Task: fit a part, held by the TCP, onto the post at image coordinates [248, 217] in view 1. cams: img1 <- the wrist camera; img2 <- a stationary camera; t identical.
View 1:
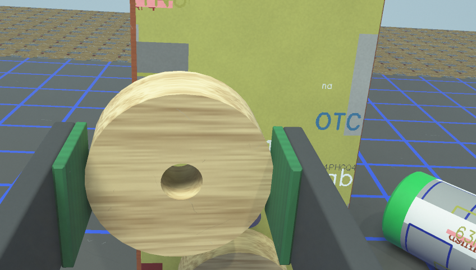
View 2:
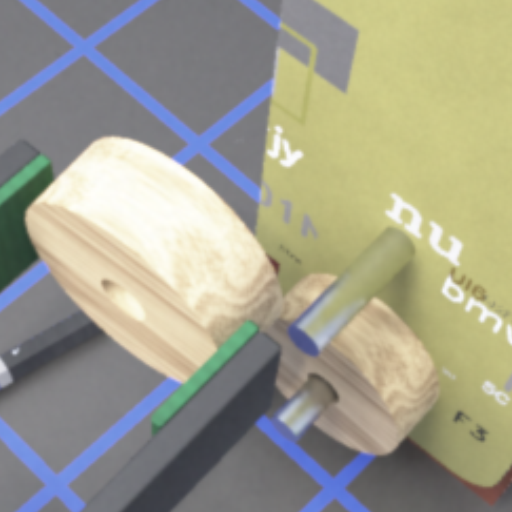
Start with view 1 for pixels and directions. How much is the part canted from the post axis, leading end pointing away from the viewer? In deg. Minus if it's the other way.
-3
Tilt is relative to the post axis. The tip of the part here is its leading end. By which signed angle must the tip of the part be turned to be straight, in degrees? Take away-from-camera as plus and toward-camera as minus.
+3°
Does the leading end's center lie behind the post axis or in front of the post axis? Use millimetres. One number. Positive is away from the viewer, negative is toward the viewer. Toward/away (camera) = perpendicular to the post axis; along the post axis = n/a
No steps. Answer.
-30
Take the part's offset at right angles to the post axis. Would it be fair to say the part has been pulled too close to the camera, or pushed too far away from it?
pulled
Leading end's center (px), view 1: (178, 150)
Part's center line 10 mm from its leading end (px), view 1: (180, 169)
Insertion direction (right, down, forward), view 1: [-0.10, -0.39, 0.91]
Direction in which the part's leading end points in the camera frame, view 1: [-0.15, -0.43, 0.89]
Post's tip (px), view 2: (303, 341)
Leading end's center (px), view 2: (183, 235)
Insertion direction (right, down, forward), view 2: [0.67, -0.67, 0.33]
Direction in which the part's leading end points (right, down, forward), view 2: [0.62, -0.72, 0.31]
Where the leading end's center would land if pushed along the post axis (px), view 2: (224, 196)
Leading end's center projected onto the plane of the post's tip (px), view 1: (179, 134)
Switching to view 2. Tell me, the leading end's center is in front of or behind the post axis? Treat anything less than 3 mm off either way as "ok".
In front
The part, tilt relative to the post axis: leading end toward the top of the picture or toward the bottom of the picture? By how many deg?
4 deg up
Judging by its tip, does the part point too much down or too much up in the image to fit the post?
up
